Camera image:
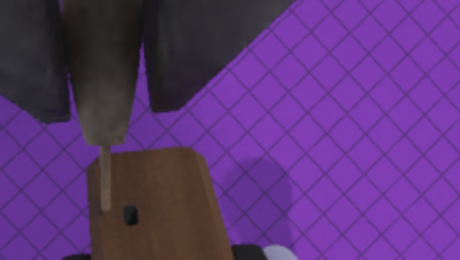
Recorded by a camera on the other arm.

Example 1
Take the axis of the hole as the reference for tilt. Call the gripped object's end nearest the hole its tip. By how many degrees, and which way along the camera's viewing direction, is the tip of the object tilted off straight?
16° toward the camera

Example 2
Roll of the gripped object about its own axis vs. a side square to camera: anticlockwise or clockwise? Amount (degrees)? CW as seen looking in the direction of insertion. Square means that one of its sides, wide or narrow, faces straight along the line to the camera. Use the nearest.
Clockwise, 1°
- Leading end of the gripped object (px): [106, 206]
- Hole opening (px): [130, 215]
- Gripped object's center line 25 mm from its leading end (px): [102, 21]
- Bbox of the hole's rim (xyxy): [123, 205, 138, 225]
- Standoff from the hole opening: 2.0 mm
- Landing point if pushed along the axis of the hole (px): [108, 219]
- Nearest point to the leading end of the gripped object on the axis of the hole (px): [129, 202]
